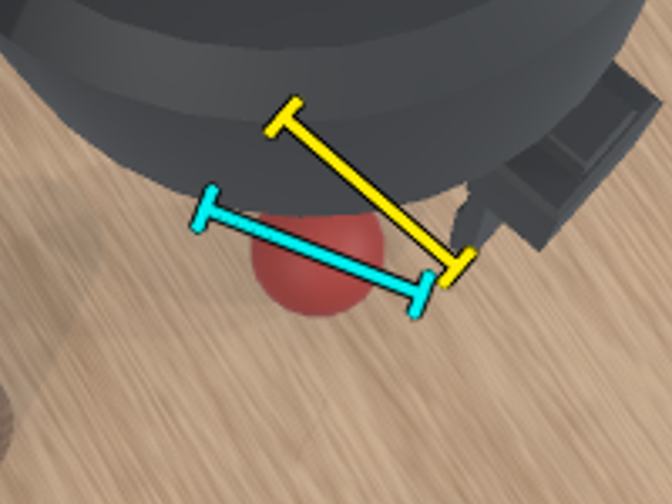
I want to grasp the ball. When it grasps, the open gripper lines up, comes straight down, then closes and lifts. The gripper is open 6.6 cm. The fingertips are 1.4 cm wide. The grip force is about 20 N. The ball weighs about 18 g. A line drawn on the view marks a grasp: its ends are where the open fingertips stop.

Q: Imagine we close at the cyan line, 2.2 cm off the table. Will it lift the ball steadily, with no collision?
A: Yes.
